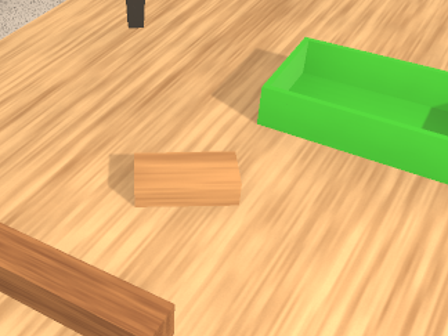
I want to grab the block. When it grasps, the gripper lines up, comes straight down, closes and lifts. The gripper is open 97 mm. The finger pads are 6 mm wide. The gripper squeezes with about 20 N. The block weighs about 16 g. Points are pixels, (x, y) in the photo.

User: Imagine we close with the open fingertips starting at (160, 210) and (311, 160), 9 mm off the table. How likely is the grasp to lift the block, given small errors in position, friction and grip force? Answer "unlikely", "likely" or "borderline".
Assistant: unlikely
